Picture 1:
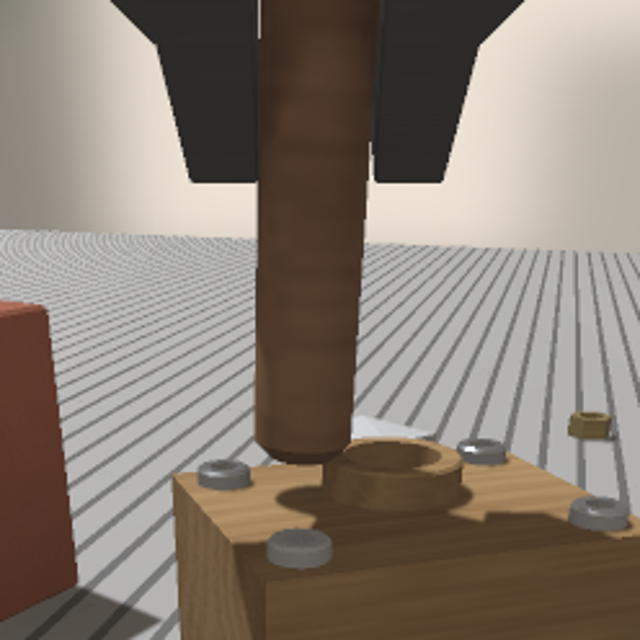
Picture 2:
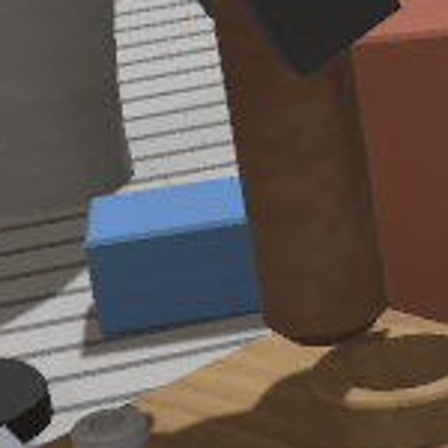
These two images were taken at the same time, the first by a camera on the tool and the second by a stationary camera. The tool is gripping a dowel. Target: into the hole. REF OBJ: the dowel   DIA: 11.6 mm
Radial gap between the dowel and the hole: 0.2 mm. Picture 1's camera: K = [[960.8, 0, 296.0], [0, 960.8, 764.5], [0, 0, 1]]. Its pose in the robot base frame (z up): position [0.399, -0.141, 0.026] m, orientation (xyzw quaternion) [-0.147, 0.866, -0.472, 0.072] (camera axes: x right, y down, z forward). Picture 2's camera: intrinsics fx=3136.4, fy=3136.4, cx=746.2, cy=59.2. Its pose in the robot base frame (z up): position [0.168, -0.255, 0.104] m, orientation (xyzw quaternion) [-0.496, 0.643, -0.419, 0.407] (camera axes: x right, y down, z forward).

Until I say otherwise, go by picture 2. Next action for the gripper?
Move the dowel 6 mm right and 10 mm towards the camera. Then slide it straight in.
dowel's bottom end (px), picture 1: (301, 456)
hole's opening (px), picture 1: (392, 454)
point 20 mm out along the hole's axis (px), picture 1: (405, 272)
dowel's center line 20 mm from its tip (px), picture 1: (309, 271)
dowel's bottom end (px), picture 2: (329, 328)
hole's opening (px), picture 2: (403, 361)
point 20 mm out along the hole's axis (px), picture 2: (371, 151)
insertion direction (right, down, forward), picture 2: [0.11, 0.94, 0.32]
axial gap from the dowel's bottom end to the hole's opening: 0 mm
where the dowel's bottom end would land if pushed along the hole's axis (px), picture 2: (330, 331)
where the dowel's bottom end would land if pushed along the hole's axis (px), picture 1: (301, 458)
